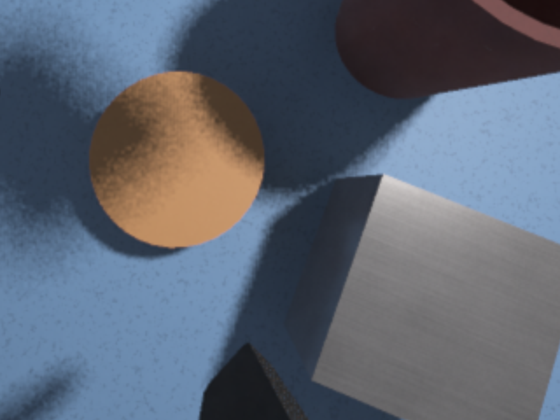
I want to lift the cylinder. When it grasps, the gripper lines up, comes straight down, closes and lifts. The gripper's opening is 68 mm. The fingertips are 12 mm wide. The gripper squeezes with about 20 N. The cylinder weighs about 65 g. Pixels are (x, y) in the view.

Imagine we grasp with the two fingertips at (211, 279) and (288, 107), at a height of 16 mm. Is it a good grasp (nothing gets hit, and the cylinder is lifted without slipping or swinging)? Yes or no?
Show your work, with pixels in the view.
Way in: clear.
The fingers overlap it by 8 mm from their tips.
They meet a corner or a slope.
That's too steep for friction to hold.
Answer: No
